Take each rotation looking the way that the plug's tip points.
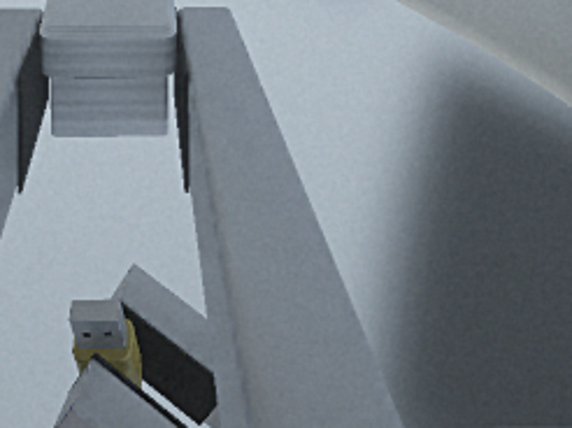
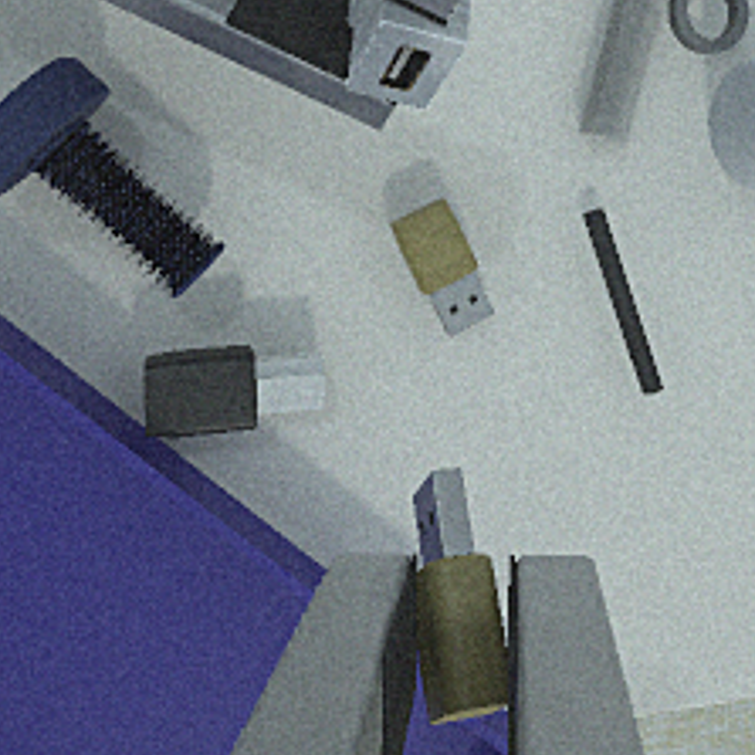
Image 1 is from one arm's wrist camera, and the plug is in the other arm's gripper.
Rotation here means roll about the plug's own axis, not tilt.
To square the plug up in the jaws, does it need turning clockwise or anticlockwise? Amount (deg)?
17 deg anticlockwise
